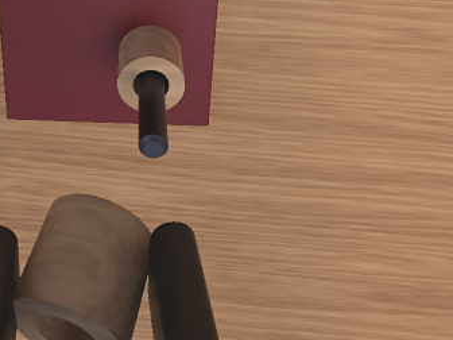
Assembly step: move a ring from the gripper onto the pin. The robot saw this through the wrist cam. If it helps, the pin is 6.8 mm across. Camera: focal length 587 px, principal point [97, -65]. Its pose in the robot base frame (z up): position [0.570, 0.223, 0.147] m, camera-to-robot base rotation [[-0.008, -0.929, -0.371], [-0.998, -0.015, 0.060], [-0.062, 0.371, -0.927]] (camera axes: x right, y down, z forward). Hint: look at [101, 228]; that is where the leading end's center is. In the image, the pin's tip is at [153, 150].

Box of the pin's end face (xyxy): [143, 142, 163, 157]
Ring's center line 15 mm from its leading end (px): [68, 327]
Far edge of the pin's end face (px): [153, 157]
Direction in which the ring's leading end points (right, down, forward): [0.32, -0.54, 0.78]
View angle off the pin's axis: 41.8°
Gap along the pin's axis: 35.3 mm
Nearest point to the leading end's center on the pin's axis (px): [159, 298]
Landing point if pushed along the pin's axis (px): [110, 91]
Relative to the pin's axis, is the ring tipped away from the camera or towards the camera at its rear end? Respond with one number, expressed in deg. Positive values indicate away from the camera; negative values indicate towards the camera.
12.1
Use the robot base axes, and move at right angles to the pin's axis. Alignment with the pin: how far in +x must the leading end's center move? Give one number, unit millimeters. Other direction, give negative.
-15.4
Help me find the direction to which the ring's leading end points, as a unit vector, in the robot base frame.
[0.20, -0.26, -0.94]
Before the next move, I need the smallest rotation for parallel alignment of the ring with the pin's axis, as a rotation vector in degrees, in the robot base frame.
[15, 12, 0]
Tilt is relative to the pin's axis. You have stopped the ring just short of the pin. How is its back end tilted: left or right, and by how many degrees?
Left, 15.3°
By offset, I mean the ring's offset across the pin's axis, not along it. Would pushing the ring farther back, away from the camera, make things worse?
No
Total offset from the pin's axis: 18.2 mm
